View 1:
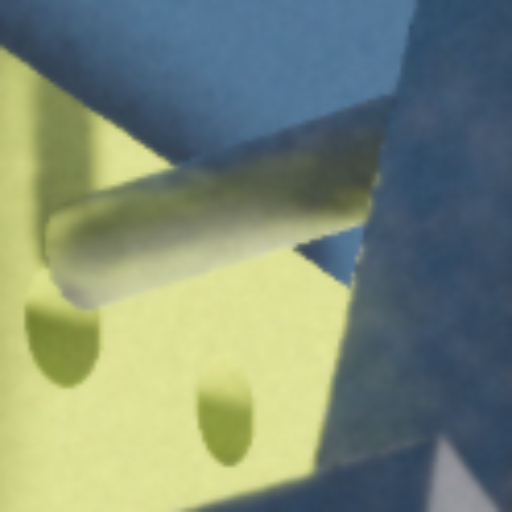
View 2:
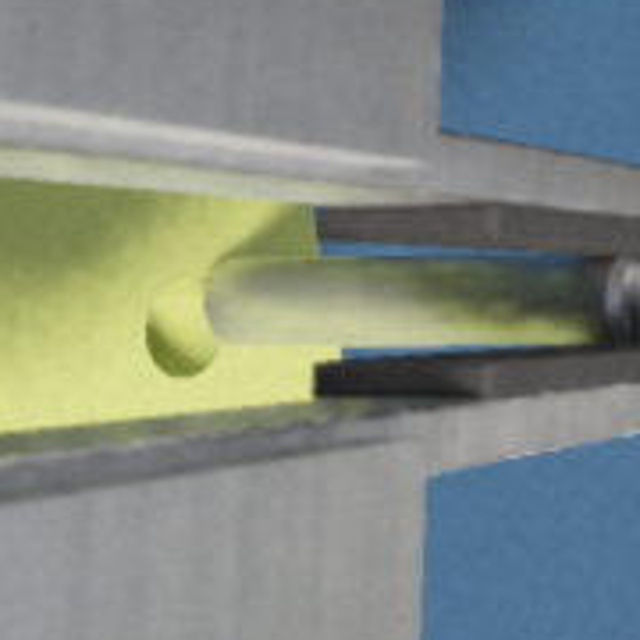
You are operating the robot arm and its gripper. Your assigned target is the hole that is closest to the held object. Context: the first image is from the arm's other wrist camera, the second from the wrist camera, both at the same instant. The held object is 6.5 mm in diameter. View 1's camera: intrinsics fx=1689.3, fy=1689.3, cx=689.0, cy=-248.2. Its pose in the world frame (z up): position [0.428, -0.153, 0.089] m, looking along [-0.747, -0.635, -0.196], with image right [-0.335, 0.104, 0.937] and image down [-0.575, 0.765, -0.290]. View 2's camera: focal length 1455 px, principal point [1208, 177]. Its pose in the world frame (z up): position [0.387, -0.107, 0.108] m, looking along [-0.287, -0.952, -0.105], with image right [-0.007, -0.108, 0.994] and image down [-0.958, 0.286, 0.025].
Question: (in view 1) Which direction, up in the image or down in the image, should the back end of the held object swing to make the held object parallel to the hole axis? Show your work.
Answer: Leading end at [72, 257]
10 mm back along its center line: [217, 209]
If it were straight, that would be at [220, 217]
The difference has a component of 8.3 px up in the image
At about 17.46 px/mm, that's 8.3 / 17.46 = 0.5 mm
Its back end leans asin(0.5 / 10) = 3° that way, so its leading end points down in the image
Final answer: Down
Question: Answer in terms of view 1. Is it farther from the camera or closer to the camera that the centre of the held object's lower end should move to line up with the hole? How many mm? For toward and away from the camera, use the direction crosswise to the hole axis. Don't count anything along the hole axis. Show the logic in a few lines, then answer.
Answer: View 1: leading end at [72, 257], hole at [64, 323]
View 2: leading end at [230, 301], hole at [187, 327]
Let g be the gap along the axis, d the offset away from view 1's camera, and s the offset downward in view 1
s ≈ -3.6 mm
In view 1 it looks 1.0 mm out along the axis: 0.82 g + 0.57 d + 0.01 s = 1.0
In view 2 it looks -2.0 mm across the axis (down is positive): 0.61 d + 0.79 s = -2.0
Solving: g = 0.3 mm, d = 1.4 mm
Final answer: Closer, 1.4 mm
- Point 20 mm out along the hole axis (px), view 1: [372, 244]
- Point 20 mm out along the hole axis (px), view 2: [454, 338]
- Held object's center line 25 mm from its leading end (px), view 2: [560, 299]
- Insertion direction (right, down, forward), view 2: [-0.99, -0.02, 0.11]
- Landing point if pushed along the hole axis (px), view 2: [227, 301]
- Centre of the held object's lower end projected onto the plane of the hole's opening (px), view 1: [68, 258]
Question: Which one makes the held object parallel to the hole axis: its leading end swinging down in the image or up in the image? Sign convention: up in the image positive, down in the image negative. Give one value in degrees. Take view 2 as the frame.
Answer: 2
